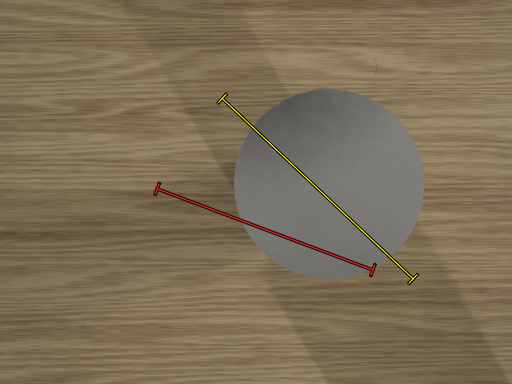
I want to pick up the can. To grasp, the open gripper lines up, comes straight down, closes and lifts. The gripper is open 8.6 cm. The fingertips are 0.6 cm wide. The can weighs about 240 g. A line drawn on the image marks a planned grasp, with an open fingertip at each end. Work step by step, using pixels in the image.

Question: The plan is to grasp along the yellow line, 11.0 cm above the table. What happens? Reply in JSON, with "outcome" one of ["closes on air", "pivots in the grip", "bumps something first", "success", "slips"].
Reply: Open fingertips: (222, 98) and (413, 278)
Way in: clear.
The fingers overlap it by 2.4 cm from their tips.
Width at the pads: 5.2 cm
Once gripped, the pads press on it head-on.
Weight: about 240 g
Center of mass: (304, 191), 0.2 cm horizontally from the middle of where it's gripped
The pads can hold that.
Answer: {"outcome": "success"}
